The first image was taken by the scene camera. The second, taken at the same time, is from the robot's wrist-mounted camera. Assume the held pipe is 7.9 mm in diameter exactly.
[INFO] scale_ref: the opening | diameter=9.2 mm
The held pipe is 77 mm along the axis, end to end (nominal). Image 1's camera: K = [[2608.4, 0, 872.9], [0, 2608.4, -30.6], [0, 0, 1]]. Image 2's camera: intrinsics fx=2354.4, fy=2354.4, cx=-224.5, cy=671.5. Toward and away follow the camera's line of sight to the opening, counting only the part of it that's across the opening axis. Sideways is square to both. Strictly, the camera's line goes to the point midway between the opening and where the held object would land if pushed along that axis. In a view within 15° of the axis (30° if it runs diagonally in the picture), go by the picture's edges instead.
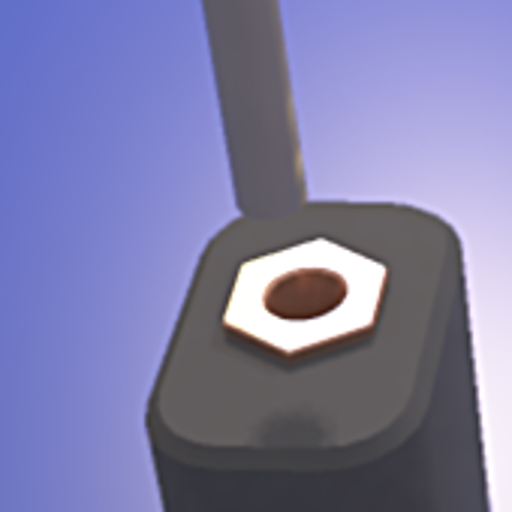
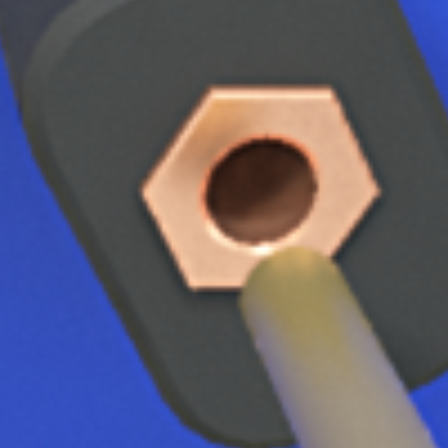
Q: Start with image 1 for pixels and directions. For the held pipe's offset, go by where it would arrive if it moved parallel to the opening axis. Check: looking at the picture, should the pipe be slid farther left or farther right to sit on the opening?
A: Farther right
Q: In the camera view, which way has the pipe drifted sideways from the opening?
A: To the left
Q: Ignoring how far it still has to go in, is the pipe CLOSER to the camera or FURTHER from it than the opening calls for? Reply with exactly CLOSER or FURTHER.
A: CLOSER
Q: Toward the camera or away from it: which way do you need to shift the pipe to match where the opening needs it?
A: Away
